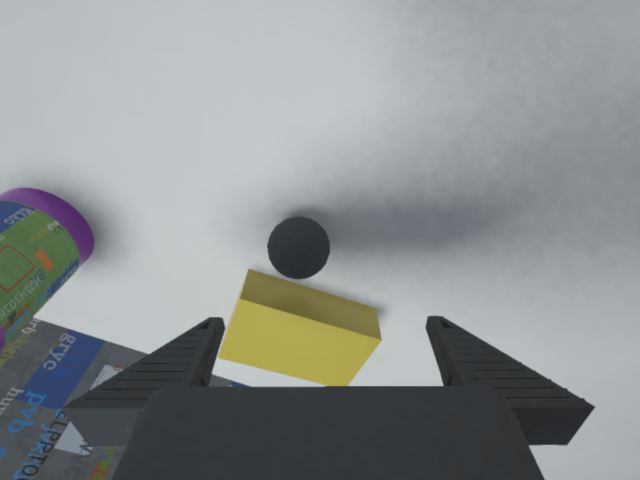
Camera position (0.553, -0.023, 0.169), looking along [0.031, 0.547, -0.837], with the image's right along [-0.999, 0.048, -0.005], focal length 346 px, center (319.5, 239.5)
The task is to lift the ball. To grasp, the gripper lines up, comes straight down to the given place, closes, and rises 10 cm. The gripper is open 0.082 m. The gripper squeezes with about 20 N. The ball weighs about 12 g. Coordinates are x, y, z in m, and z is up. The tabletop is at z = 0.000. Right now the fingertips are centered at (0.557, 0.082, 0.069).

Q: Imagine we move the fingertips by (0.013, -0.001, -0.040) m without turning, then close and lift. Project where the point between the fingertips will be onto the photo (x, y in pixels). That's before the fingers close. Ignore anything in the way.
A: (298, 262)

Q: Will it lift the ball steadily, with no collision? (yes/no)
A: no

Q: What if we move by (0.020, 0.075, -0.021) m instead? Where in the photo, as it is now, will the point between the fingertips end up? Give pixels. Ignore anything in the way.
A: (295, 387)

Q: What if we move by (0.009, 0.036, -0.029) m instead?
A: (310, 329)

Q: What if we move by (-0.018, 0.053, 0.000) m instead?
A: (365, 397)

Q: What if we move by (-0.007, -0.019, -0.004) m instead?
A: (340, 279)

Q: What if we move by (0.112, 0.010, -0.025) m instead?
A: (98, 304)

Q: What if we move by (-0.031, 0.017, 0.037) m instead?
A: (419, 434)

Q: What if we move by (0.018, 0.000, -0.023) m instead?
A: (285, 286)
